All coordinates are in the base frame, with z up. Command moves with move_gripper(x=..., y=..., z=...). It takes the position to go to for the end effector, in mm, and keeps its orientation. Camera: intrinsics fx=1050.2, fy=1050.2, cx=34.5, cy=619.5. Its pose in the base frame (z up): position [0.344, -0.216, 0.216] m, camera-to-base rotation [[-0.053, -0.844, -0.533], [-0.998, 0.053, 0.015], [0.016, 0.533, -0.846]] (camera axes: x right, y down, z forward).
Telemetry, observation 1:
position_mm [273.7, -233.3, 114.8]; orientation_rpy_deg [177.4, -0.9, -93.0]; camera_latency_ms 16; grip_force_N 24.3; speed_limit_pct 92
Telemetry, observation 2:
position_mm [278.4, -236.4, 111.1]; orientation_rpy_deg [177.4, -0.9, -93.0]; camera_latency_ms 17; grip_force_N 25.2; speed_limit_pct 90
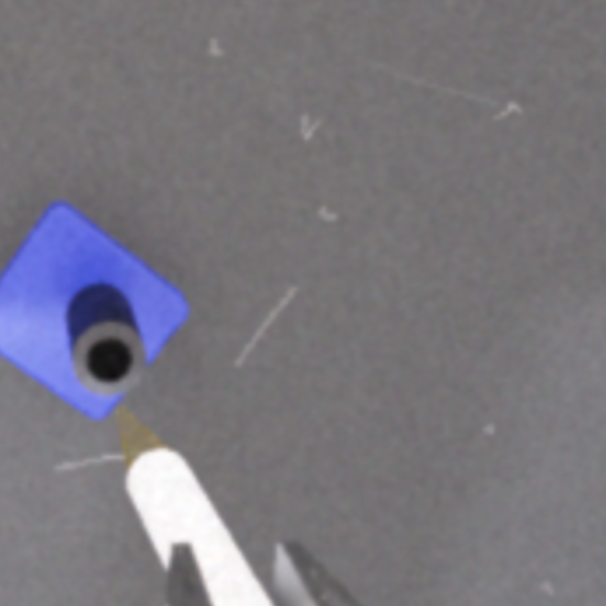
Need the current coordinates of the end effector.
[278.4, -236.4, 111.1]
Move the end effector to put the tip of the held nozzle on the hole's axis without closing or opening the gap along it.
move_gripper(x=278.4, y=-236.4, z=111.1)
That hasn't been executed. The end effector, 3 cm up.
move_gripper(x=278.4, y=-236.4, z=141.1)
